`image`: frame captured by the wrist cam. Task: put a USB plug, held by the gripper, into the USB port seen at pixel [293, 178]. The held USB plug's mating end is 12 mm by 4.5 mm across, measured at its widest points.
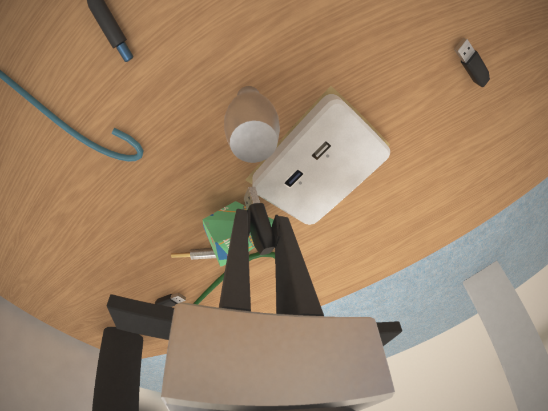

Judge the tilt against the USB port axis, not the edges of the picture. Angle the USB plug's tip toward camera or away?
away

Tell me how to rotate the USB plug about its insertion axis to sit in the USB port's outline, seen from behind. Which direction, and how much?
Clockwise, 24 degrees

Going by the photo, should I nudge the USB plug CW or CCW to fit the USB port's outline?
Nudge it 24° CW.

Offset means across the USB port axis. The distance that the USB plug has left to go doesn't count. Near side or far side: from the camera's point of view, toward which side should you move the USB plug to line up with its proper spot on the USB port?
Near side

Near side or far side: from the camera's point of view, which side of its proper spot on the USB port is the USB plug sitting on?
Far side

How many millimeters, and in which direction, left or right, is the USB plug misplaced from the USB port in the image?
28 mm, left

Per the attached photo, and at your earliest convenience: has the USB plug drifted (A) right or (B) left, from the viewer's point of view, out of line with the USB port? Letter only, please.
B

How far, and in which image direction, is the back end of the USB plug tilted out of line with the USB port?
13° to the right

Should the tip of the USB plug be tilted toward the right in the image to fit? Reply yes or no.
yes

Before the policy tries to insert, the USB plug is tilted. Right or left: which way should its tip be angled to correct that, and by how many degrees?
Right, 13 degrees
